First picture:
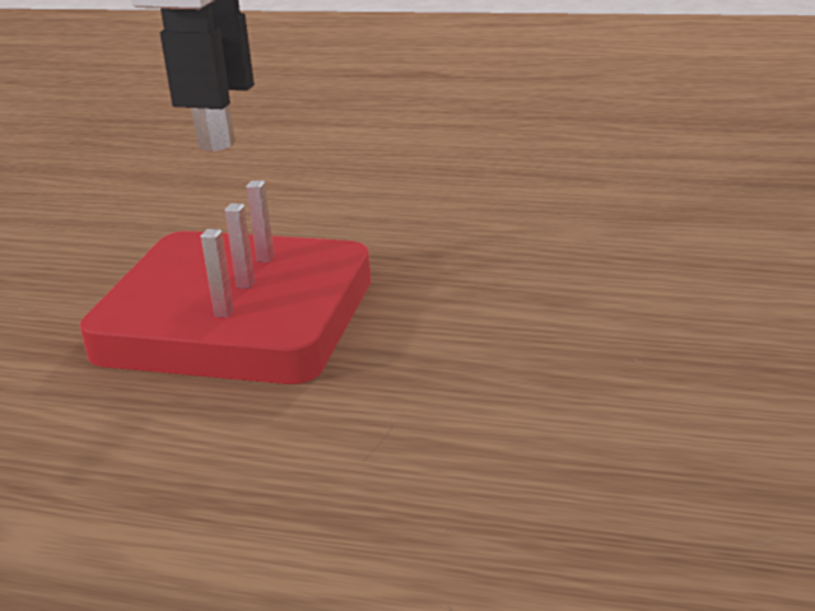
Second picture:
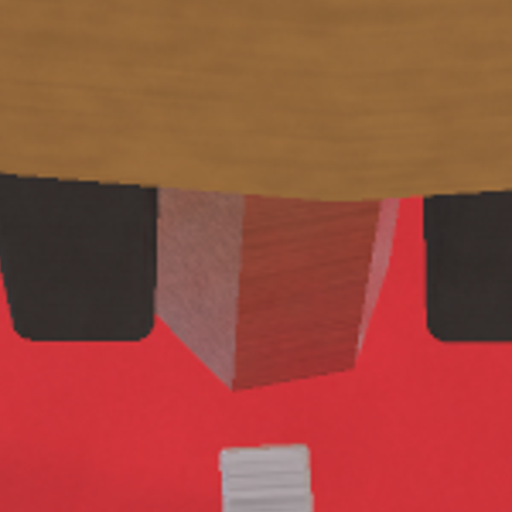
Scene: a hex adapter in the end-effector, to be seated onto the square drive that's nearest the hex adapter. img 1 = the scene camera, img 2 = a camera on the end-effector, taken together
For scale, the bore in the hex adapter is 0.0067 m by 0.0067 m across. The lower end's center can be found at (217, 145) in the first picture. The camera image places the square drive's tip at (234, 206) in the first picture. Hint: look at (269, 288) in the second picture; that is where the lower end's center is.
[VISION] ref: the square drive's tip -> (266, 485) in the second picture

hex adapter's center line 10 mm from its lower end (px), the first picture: (213, 121)
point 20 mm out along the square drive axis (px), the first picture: (227, 161)
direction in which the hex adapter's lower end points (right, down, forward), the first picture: [0.09, 0.89, 0.46]
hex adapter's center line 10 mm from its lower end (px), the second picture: (276, 211)
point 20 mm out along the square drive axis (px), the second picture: (268, 379)
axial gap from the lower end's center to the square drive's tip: 26.4 mm
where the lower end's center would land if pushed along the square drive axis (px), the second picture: (267, 439)
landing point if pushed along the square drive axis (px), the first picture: (226, 205)
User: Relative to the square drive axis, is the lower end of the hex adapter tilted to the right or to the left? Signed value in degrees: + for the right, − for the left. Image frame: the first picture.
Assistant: 1
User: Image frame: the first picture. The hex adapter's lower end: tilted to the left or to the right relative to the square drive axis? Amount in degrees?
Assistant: 1° right
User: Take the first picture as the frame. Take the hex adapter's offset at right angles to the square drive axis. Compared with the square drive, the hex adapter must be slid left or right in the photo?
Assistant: Right
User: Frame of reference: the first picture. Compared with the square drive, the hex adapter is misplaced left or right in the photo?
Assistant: Left
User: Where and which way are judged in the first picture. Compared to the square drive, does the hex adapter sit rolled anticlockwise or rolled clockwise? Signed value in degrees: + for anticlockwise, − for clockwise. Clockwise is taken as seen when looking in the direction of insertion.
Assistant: 9
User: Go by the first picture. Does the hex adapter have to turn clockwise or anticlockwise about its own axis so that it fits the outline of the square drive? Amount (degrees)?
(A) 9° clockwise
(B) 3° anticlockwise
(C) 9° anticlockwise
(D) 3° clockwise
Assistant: A
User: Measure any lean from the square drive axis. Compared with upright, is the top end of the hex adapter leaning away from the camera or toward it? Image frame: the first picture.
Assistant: away
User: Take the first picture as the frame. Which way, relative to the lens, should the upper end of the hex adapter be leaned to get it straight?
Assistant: Toward the lens
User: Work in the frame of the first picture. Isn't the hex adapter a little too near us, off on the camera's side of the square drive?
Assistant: No
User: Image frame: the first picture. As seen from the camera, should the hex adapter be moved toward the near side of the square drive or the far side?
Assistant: near
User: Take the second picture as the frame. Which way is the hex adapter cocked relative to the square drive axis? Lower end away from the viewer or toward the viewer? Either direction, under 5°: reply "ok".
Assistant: ok
